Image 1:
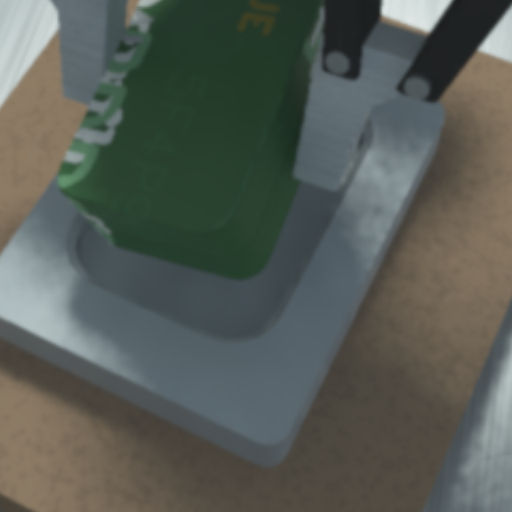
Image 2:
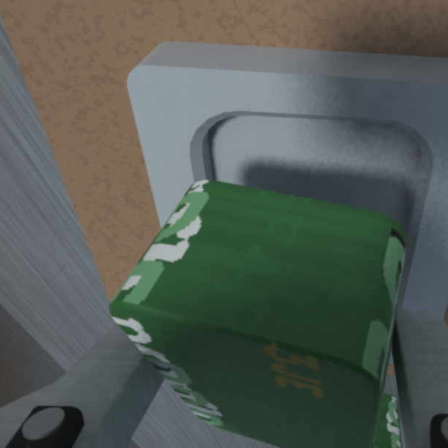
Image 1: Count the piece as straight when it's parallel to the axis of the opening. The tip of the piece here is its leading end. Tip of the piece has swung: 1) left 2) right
2
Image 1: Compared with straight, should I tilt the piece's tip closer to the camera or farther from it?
Closer to the camera.
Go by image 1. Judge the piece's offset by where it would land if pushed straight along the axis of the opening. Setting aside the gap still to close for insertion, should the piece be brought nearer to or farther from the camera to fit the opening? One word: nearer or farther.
nearer
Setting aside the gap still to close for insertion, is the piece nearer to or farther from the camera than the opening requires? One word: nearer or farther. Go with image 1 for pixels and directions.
farther
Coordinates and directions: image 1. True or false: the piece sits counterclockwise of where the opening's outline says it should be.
True.
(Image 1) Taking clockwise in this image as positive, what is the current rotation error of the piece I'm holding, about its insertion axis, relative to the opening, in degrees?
-4°
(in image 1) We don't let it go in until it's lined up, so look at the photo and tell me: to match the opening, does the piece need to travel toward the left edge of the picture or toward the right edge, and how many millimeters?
Toward the left edge, 0.7 mm
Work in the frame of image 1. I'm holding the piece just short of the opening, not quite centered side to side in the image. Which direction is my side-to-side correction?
Leftward.
